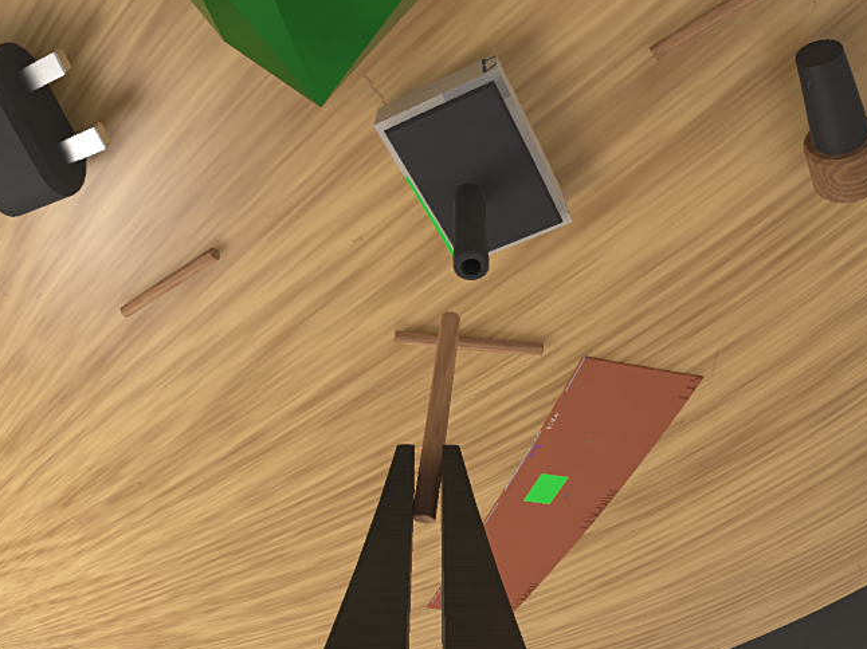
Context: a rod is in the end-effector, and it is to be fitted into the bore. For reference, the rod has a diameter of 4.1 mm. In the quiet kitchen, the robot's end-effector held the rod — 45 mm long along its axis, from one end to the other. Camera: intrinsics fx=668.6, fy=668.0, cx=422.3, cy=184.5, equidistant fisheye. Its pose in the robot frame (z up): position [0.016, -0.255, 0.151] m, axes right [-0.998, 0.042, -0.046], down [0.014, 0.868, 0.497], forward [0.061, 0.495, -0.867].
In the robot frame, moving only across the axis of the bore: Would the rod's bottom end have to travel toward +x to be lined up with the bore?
no
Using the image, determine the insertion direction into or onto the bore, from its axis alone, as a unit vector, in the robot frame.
[0.00, 0.00, -1.00]
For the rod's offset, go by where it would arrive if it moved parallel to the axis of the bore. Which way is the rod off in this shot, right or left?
It's off to the left.
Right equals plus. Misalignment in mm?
-4 mm
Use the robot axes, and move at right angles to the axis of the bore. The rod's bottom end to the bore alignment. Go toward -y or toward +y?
-y
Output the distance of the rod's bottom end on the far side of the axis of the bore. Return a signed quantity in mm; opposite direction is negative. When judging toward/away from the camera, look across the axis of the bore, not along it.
10
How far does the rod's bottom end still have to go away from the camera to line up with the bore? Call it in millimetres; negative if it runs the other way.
-10
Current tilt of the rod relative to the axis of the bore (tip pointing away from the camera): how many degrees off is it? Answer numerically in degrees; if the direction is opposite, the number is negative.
-9.1
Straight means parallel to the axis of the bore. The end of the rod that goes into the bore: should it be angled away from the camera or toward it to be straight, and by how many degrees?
Away from the camera, 9.1°
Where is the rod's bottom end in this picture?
(450, 317)
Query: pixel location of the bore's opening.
(471, 267)
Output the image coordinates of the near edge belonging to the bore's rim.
(471, 258)
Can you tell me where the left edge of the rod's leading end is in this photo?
(440, 316)
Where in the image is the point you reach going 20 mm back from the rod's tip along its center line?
(440, 397)
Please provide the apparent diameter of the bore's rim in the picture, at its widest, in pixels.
21 px
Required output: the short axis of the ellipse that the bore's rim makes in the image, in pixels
17 px
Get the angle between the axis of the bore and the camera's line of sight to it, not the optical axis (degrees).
36.9°
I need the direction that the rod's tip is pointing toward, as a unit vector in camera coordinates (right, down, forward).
[0.13, -0.63, 0.77]
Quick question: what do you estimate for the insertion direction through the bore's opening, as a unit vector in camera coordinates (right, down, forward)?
[0.05, -0.50, 0.87]
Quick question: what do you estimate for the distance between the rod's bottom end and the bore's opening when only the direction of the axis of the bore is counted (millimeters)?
4 mm
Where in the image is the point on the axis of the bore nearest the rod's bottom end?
(471, 279)
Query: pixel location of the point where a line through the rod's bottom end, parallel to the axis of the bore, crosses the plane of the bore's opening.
(450, 304)
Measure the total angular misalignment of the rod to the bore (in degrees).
10.3°
